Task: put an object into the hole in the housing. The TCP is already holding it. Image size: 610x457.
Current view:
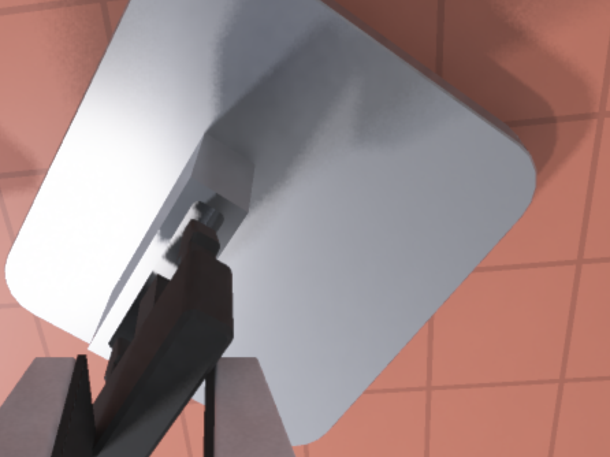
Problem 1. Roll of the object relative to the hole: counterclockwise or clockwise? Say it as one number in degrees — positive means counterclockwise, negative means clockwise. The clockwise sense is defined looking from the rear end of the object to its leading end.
0
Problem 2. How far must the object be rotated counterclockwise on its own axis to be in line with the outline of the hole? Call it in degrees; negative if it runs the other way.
0
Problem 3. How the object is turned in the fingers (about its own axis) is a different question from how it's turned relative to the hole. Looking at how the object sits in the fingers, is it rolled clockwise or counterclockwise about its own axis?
clockwise
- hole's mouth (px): (162,285)
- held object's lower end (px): (161,293)
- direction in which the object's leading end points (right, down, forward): [0.00, -0.61, 0.79]
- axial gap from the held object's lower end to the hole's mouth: 2.5 mm
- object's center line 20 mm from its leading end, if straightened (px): (145,346)
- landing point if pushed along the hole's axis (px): (163,287)
